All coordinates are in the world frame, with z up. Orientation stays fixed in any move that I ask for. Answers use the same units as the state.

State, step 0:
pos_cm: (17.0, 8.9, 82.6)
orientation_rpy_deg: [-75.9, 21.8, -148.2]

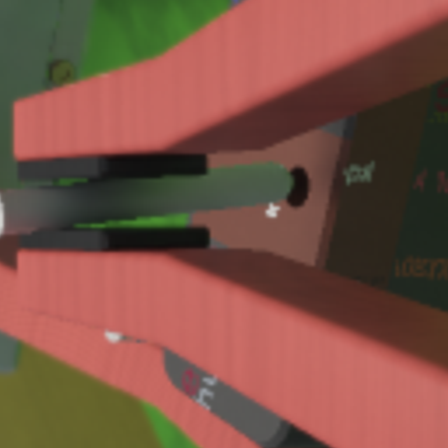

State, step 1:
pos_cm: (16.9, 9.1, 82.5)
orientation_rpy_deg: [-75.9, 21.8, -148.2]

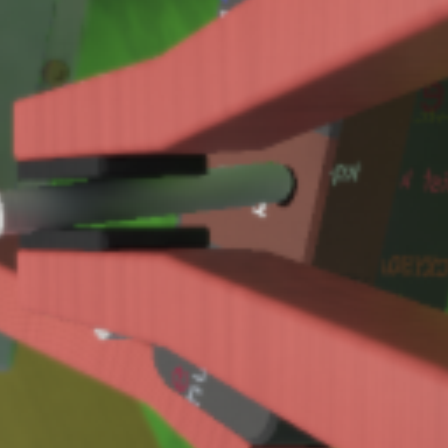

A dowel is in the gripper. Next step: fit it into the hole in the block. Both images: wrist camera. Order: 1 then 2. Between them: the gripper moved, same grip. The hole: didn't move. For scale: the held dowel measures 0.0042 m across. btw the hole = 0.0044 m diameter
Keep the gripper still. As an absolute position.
(16.9, 9.1, 82.5)
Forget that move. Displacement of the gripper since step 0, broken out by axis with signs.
(-0.1, 0.2, -0.1)
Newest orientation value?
[-75.9, 21.8, -148.2]
